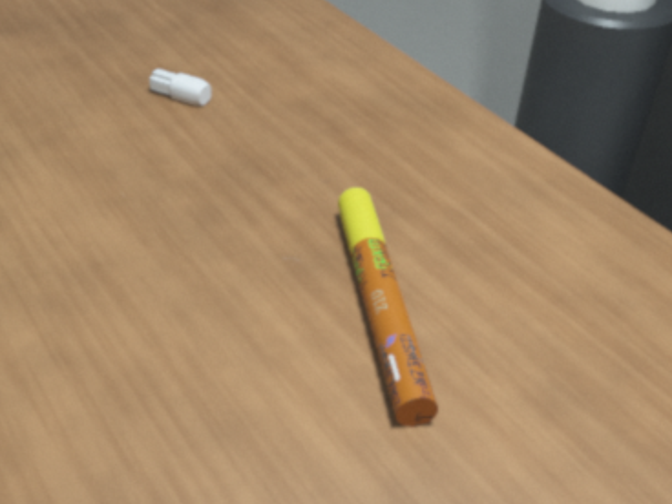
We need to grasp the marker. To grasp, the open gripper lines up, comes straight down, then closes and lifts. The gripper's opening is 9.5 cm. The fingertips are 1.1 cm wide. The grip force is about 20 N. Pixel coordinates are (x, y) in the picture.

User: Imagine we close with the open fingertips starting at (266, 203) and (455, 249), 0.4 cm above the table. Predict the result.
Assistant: It's held firmly, and lifts cleanly.
